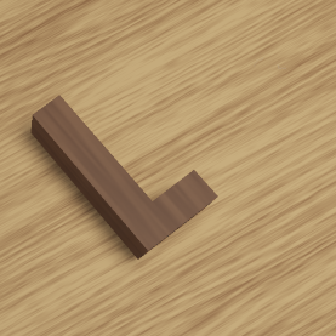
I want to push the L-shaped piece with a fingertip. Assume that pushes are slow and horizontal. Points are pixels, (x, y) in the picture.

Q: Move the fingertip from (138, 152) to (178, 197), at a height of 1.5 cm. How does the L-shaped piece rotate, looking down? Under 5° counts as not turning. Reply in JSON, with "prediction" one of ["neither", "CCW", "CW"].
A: {"prediction": "CW"}
